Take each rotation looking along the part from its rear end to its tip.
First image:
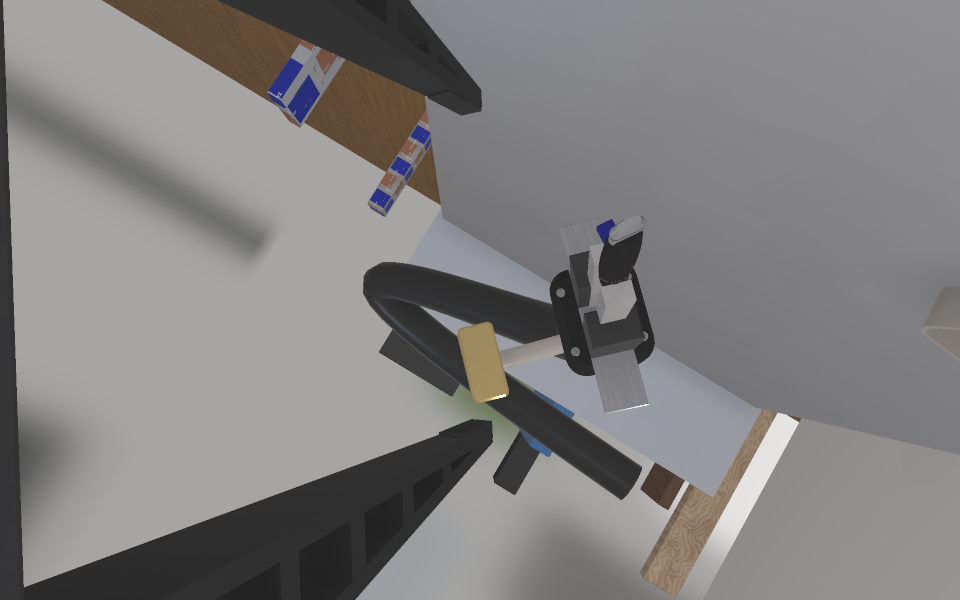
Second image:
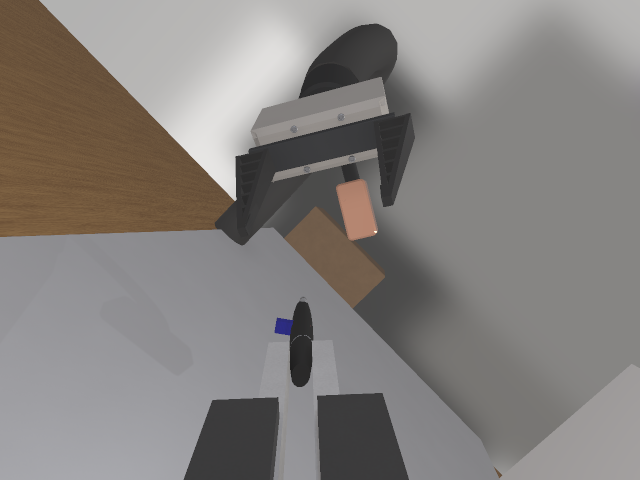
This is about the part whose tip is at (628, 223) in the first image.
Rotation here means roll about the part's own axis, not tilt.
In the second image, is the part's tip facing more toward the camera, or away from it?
away
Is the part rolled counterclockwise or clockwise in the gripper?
clockwise
